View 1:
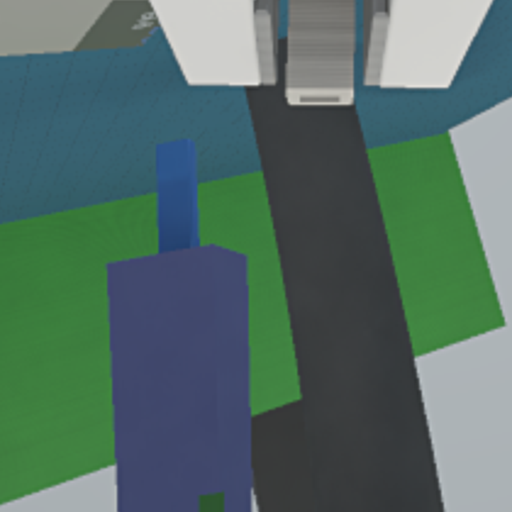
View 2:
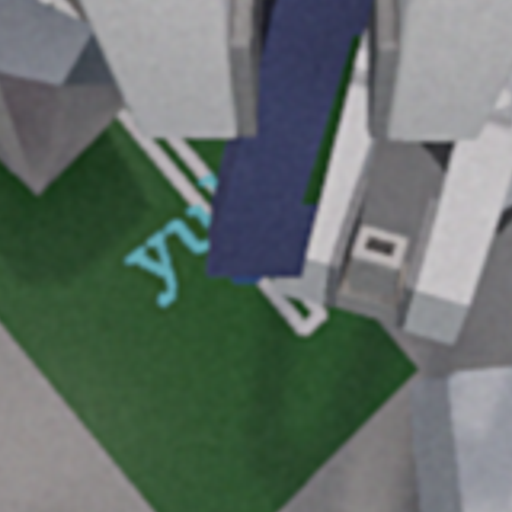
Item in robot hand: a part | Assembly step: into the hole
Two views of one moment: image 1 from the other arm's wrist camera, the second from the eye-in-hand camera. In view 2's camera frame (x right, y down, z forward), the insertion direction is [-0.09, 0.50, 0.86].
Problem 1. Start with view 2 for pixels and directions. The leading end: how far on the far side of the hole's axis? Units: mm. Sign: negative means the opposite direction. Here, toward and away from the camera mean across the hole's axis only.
-6
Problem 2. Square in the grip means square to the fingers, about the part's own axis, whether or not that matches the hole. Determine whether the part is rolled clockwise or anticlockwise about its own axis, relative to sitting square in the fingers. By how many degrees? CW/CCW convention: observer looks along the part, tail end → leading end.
Unclear from this view: probably between 3° clockwise and 25° anticlockwise. I'd look again from closer, or from another side.
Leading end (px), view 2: (246, 276)
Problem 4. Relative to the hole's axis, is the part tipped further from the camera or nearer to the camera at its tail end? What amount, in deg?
1° further
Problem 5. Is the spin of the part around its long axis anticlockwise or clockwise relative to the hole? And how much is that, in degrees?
Hard to tell from this view: probably between 14° anticlockwise and 42° anticlockwise. I'd look again from closer, or from another side.
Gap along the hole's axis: 3 mm
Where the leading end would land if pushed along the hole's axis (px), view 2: (247, 281)
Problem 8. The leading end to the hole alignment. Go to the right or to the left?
Right
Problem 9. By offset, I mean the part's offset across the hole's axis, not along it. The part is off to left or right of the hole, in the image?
Left
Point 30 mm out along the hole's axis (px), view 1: (315, 378)
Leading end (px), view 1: (175, 143)
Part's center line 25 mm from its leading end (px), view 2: (262, 213)
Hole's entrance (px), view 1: (320, 99)
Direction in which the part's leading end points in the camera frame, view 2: [-0.22, 0.50, 0.84]
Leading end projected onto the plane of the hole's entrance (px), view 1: (177, 124)
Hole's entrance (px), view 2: (380, 246)
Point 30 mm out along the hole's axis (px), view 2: (394, 169)
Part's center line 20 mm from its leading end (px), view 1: (181, 308)
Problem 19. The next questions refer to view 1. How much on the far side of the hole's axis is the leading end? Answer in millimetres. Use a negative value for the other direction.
+13
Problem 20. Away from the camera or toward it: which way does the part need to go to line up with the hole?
toward
